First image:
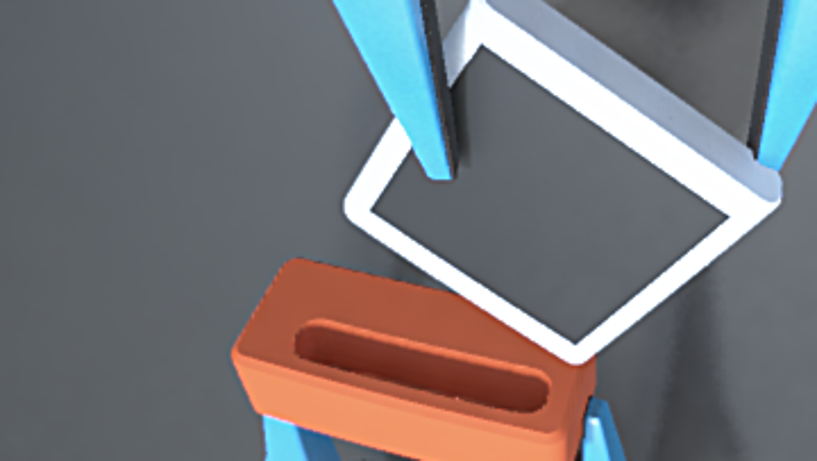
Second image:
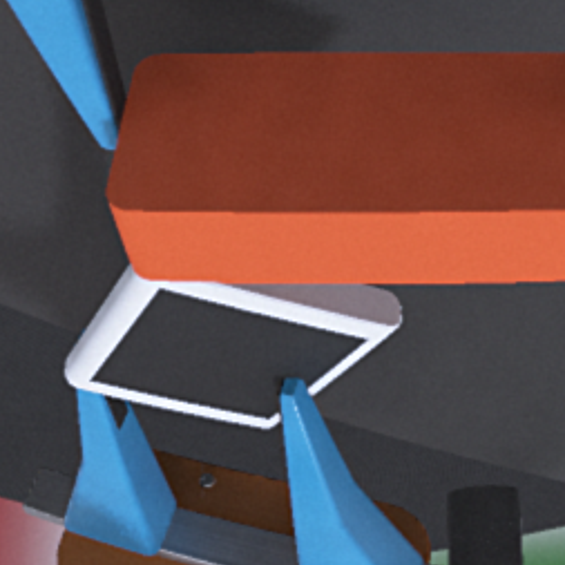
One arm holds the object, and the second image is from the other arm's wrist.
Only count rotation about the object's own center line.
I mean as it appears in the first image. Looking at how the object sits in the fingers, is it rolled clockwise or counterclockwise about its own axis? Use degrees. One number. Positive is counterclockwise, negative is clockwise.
-19
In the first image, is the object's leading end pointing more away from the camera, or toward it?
Away
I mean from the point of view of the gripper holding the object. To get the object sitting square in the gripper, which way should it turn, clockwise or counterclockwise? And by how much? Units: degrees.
19 degrees counterclockwise
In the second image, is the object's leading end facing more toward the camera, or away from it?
Toward
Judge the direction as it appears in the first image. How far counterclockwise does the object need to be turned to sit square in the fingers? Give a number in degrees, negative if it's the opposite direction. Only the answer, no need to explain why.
19
